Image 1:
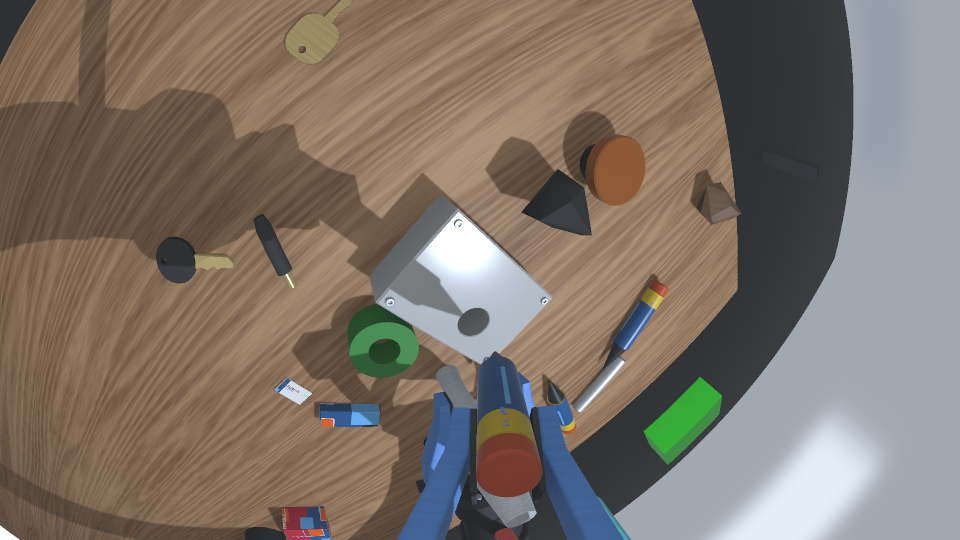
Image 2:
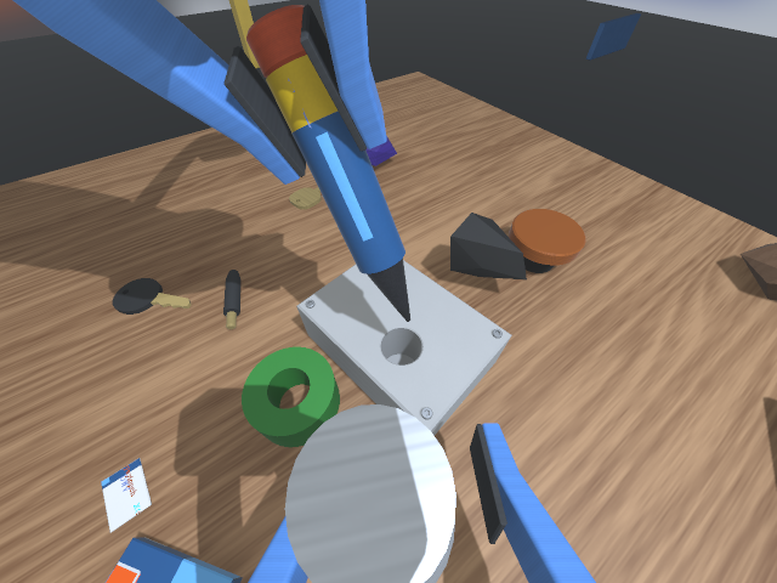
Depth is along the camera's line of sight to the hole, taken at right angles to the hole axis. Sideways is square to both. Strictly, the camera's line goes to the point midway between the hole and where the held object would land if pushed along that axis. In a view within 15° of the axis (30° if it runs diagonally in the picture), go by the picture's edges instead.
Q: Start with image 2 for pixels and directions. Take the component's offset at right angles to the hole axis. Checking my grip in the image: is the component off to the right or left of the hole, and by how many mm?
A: Right, 2.4 mm

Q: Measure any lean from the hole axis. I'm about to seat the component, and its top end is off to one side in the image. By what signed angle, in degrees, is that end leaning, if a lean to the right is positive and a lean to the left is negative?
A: -23.1°

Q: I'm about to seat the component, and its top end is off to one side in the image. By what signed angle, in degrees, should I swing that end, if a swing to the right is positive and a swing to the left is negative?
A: 23.1°

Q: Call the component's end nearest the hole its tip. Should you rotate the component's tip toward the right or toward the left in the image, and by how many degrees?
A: Toward the left, 23.1°

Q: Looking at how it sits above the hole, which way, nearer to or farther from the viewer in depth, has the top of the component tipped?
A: Away from the viewer

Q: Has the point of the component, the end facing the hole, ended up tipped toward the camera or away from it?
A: Toward the camera

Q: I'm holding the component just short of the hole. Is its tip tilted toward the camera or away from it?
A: Toward the camera.

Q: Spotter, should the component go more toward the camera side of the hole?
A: No

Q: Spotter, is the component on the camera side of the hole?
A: Yes
